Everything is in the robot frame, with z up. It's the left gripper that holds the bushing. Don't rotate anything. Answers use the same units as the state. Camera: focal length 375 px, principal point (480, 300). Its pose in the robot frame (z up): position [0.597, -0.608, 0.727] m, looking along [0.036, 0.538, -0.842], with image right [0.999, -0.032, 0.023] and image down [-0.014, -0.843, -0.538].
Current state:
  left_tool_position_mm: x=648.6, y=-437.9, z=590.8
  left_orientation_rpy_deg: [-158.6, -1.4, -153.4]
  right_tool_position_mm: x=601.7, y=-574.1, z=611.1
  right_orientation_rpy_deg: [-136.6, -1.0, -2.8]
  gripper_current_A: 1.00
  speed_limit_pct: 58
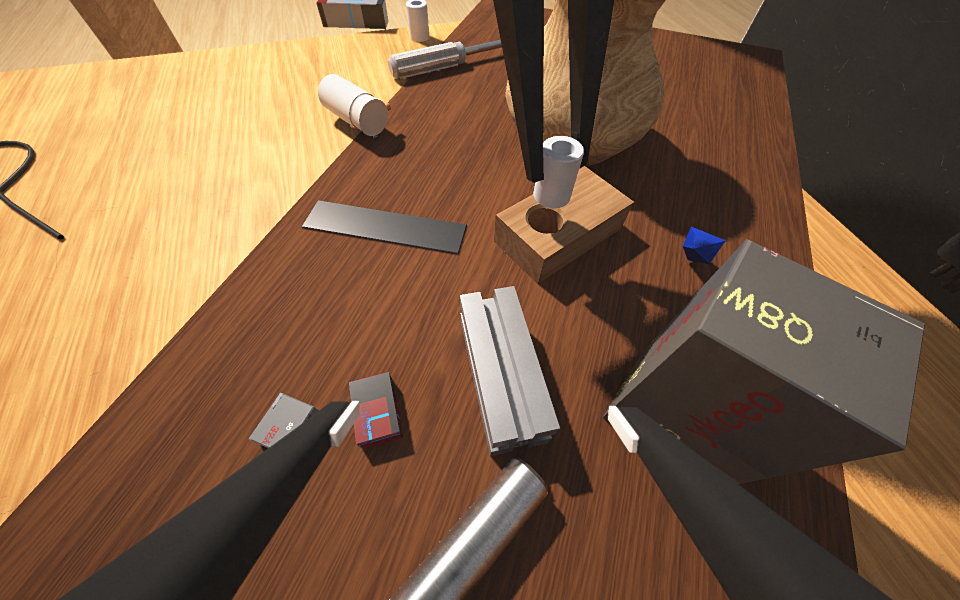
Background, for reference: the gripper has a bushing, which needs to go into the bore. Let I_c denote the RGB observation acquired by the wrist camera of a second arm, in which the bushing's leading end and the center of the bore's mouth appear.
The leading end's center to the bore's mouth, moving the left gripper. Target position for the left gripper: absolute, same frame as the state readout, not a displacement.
x=648.4, y=-437.9, z=571.8
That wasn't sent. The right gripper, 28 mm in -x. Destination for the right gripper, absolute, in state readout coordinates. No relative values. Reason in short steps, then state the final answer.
Now at x=601.7, y=-574.1, z=611.1
Move by x=-28.0, y=0.0, z=0.0
x: 601.7 - 28.0 = 573.7
y: -574.1 + 0.0 = -574.1
z: 611.1 + 0.0 = 611.1
=> x=573.7, y=-574.1, z=611.1
